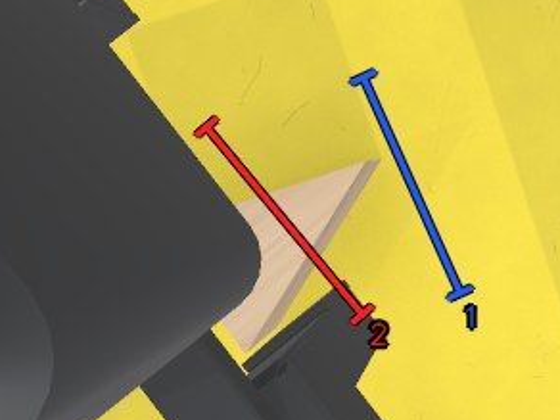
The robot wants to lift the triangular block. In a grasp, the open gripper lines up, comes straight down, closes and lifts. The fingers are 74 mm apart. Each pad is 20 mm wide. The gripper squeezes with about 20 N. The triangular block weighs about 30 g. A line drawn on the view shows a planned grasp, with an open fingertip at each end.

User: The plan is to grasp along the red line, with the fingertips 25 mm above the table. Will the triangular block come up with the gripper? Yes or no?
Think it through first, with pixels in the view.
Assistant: Open fingertips: [206, 126] and [362, 314]
Way in: clear.
The fingers overlap it by 12 mm from their tips.
Width at the pads: 29 mm
Once gripped, the pads press on it about 20° from head-on.
Weight: about 30 g
Center of mass: [270, 241], 8 mm horizontally from the middle of where it's gripped
The pads can hold that.
Answer: Yes
